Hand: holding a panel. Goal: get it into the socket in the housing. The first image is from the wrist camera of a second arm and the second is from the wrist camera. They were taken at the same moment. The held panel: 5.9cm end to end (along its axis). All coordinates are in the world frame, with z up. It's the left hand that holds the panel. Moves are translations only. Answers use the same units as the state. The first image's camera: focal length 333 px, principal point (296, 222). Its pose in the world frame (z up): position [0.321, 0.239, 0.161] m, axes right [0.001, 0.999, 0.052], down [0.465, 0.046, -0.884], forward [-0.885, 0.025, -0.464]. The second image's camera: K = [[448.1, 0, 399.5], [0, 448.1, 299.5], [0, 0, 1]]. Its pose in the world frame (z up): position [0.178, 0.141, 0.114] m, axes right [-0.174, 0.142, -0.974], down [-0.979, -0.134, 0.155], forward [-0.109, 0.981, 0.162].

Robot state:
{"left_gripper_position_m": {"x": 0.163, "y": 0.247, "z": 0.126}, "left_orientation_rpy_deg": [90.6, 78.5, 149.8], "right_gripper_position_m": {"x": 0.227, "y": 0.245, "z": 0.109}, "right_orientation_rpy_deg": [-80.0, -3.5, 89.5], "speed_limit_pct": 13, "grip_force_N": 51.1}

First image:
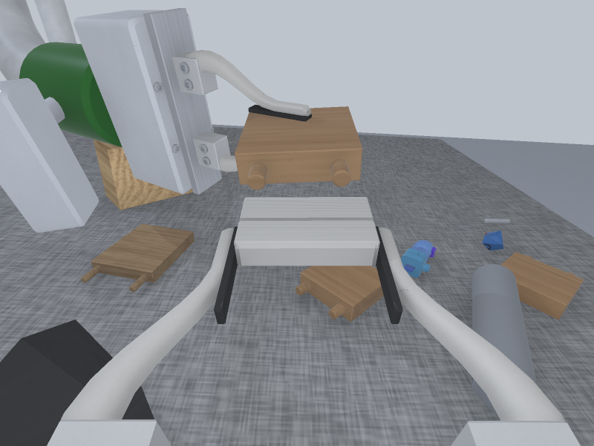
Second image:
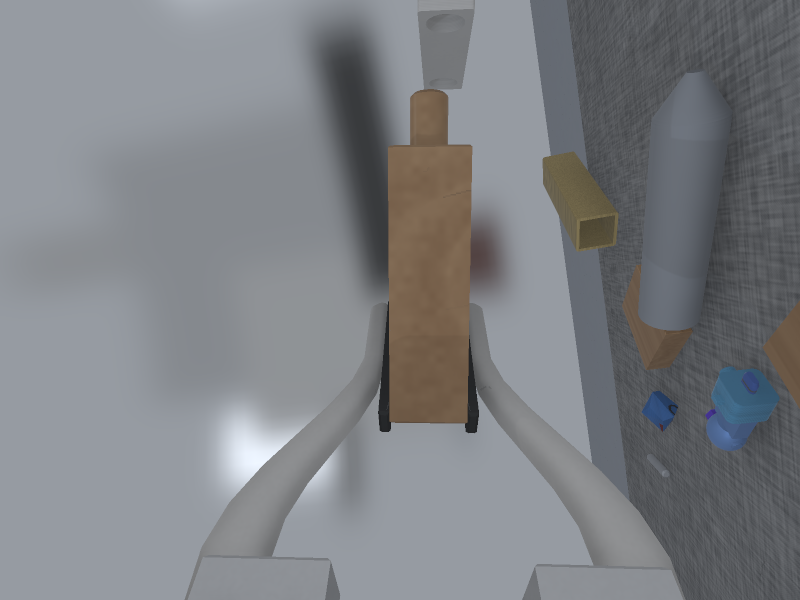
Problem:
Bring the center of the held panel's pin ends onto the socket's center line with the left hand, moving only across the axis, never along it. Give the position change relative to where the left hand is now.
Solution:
{"x": -0.001, "y": 0.003, "z": -0.003}
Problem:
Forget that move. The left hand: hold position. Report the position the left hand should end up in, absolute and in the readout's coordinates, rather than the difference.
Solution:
{"x": 0.163, "y": 0.247, "z": 0.126}
